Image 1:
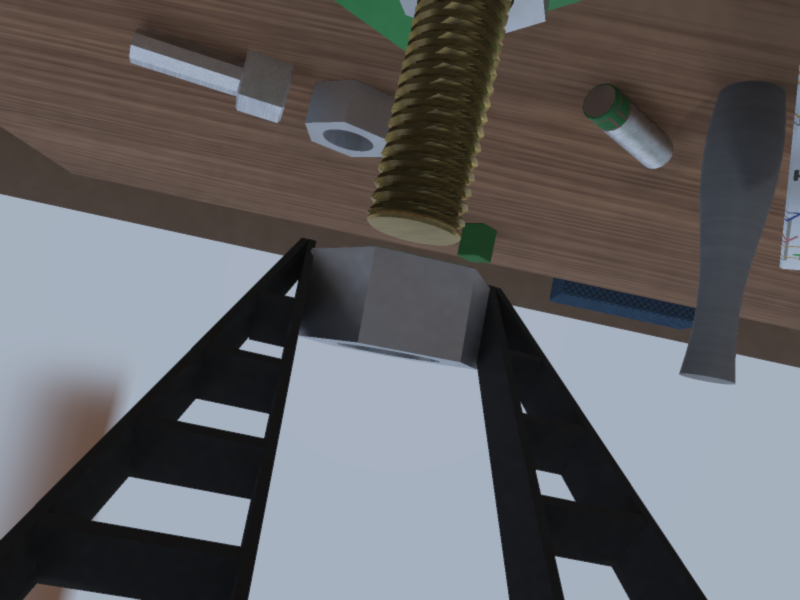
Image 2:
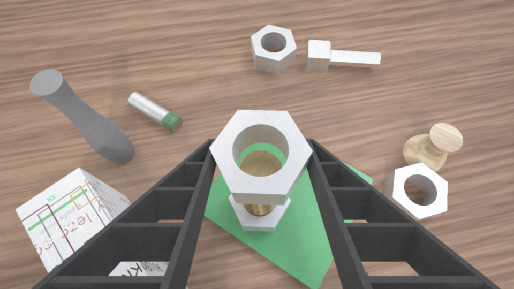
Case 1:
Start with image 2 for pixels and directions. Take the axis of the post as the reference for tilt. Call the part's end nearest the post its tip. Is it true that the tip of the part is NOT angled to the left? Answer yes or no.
yes

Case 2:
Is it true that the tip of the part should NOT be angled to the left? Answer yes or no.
no
